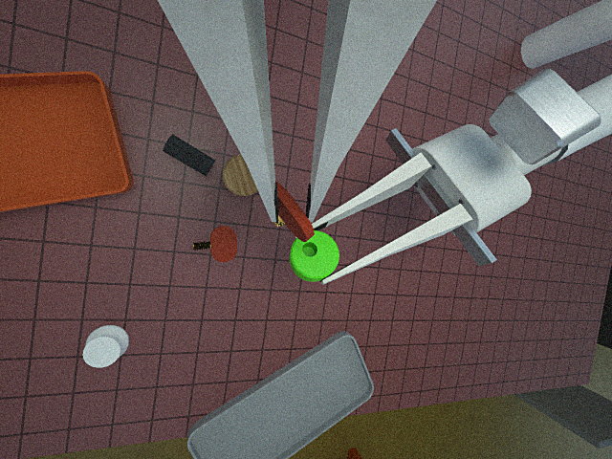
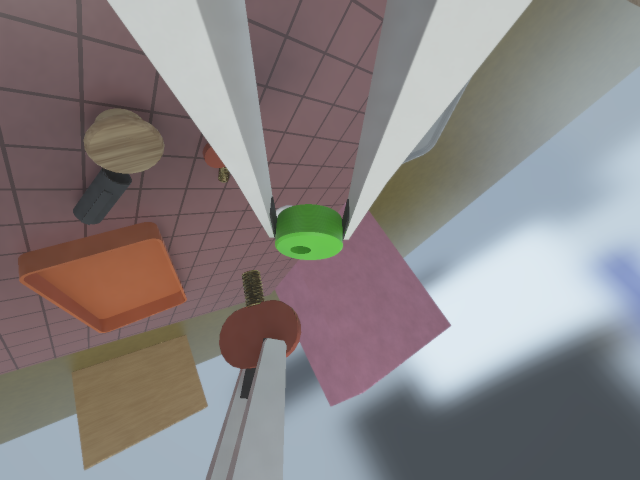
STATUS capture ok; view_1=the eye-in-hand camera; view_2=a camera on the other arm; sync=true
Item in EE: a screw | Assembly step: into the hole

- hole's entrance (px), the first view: x=309, y=249
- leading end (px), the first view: x=279, y=219
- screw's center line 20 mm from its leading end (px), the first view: x=285, y=214
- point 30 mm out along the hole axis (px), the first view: x=315, y=236
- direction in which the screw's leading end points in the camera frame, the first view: [-0.23, 0.14, 0.96]
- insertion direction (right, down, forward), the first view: [-0.09, 0.36, 0.93]
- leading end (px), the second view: x=250, y=273
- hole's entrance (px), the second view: x=300, y=250
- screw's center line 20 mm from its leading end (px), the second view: x=256, y=310
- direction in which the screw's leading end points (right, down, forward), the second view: [-0.24, -0.86, 0.45]
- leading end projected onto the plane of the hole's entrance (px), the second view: x=252, y=256
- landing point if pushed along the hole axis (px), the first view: x=279, y=224

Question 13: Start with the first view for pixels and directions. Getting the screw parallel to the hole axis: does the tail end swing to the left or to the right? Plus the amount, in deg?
11 deg left

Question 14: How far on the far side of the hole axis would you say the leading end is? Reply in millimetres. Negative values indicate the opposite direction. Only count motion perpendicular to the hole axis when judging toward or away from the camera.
+13.1

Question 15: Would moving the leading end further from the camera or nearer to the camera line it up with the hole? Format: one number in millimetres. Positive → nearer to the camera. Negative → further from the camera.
+13.1

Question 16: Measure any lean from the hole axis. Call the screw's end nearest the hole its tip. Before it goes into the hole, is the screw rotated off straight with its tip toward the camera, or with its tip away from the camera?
It's rotated with its tip away from the camera.

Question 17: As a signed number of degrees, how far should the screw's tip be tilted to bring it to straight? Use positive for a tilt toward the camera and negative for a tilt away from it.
+10°

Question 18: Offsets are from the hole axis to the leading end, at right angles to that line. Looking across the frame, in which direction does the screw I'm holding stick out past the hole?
To the left.

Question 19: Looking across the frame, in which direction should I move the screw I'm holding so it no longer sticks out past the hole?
To the right.

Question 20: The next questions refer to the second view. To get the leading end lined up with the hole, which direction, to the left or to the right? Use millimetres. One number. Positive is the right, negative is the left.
+24.7
